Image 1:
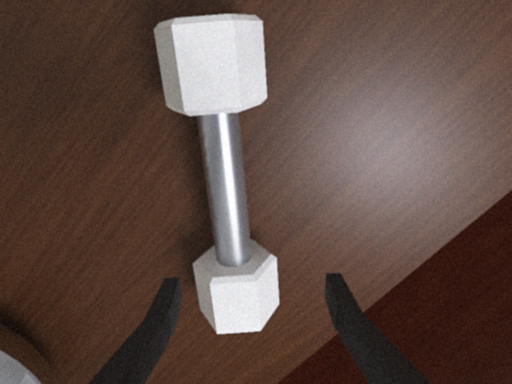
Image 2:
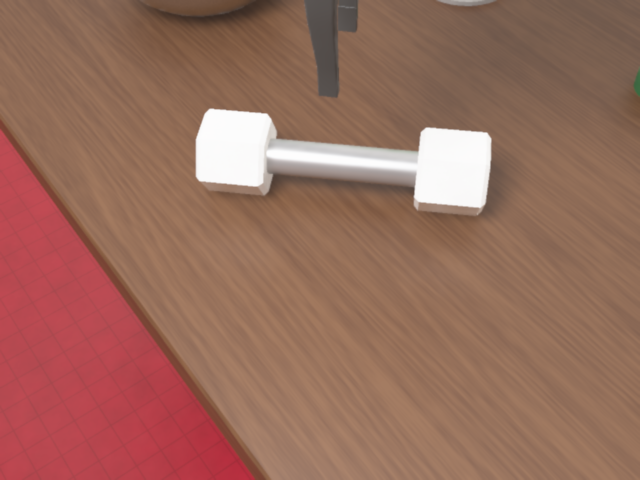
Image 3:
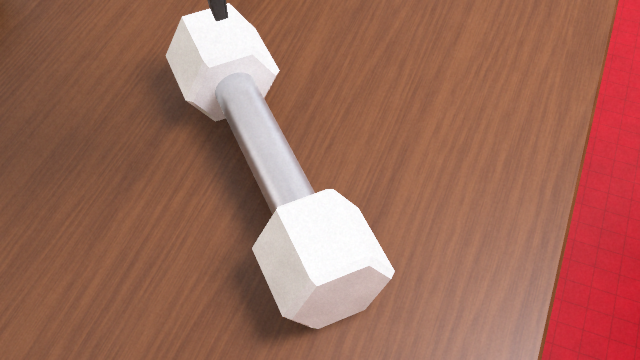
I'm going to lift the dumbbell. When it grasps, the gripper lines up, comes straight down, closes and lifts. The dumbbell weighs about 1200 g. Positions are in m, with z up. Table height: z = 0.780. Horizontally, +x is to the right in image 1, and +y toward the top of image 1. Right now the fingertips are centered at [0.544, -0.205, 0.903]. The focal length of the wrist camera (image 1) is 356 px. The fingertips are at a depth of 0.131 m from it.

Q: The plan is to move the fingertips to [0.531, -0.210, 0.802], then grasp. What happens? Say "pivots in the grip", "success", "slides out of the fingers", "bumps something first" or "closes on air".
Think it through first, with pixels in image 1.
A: Open fingertips: [188, 194] and [272, 192]
Their height above the table: 0.022 m
Way in: clear.
The fingers overlap it by 0.014 m from their tips.
Width at the pads: 0.024 m
Once gripped, the pads press on it head-on.
Weight: about 1200 g
Center of mass: [226, 188], 0.005 m horizontally from the middle of where it's gripped
The pads can hold that.
Answer: success

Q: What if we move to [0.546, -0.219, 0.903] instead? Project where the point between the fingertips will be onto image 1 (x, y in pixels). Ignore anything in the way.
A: [258, 317]

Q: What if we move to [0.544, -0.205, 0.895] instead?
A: [252, 273]
